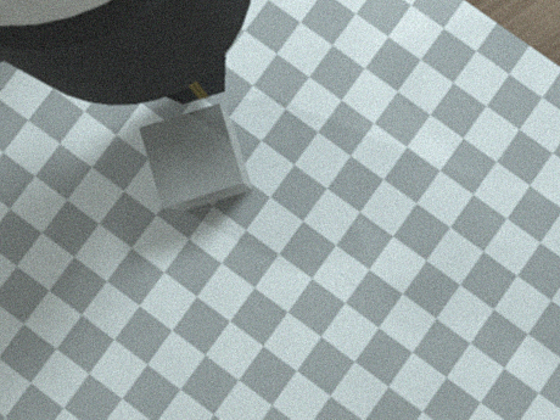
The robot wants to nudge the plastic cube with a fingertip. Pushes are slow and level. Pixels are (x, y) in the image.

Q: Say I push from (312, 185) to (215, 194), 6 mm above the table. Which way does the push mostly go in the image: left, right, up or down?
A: left

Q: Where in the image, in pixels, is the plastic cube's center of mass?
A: (200, 161)

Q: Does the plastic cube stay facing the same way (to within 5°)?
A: No
